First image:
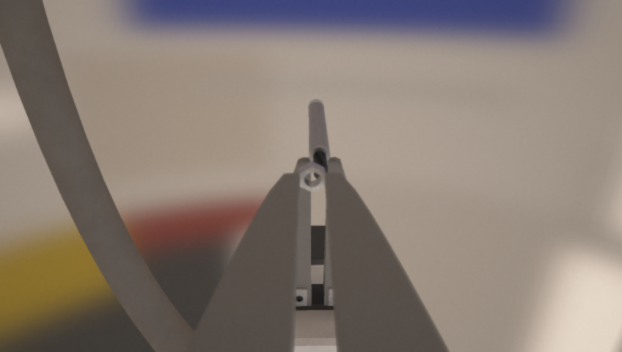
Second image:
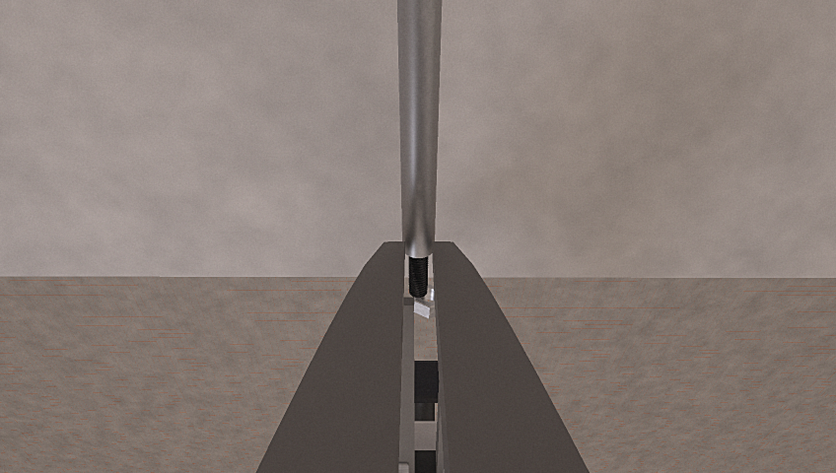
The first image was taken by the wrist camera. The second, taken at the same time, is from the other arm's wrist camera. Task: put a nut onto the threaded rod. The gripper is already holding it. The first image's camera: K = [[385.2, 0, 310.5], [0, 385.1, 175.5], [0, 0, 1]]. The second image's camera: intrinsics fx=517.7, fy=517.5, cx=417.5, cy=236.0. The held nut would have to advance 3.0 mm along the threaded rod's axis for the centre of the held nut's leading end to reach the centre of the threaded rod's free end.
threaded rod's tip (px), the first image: (320, 173)
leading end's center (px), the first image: (311, 173)
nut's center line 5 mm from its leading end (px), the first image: (312, 179)
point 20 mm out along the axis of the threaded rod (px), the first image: (322, 198)
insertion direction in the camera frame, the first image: [-0.01, -0.44, 0.90]
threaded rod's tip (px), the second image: (418, 291)
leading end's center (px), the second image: (429, 295)
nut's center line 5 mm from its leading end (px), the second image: (428, 306)
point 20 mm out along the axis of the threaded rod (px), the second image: (418, 333)
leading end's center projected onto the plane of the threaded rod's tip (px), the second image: (429, 288)
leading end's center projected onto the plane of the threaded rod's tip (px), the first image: (311, 170)

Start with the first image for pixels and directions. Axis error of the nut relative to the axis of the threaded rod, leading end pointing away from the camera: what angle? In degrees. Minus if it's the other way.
-2

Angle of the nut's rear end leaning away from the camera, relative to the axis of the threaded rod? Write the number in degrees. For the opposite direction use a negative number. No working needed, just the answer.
2

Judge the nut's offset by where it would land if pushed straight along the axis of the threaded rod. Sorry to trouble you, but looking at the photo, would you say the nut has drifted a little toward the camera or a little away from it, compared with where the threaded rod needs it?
toward

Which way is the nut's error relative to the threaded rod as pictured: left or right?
Left

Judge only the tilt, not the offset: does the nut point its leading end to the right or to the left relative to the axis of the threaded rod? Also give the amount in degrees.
3 degrees left

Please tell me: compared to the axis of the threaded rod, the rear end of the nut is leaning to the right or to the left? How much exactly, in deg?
3 degrees right
